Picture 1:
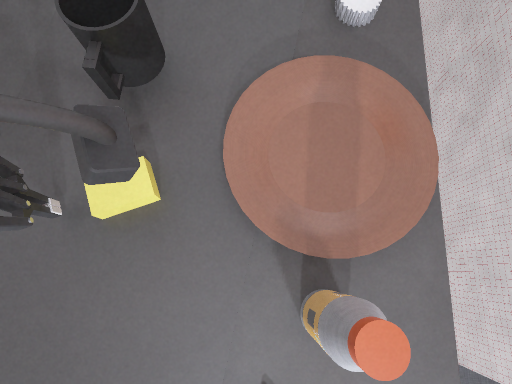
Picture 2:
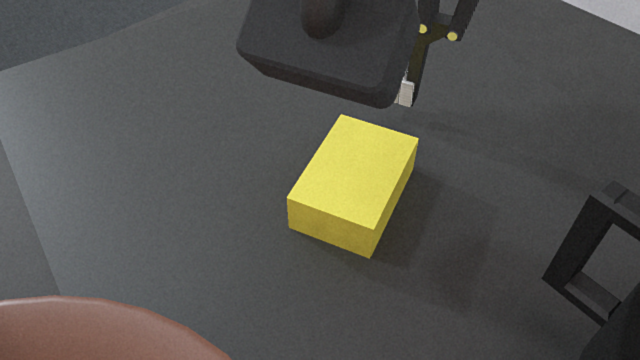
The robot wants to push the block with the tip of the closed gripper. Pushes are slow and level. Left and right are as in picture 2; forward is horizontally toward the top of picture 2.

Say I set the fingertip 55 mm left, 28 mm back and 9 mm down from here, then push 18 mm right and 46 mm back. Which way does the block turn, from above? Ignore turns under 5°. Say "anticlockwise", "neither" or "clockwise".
anticlockwise
